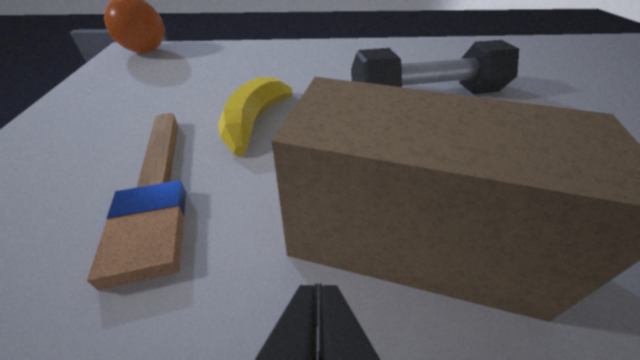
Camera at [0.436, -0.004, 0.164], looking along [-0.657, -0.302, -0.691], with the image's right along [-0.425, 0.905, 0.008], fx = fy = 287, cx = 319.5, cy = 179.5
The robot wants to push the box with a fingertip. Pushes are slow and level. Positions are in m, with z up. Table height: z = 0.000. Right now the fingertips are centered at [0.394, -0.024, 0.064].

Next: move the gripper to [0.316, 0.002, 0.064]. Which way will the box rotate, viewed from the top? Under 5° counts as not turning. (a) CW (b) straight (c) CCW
b

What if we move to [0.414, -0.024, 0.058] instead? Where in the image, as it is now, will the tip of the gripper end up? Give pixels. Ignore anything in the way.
[291, 356]

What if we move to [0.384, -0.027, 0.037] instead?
[321, 298]

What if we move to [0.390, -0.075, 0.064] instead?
[211, 232]

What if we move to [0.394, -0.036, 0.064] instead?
[288, 278]
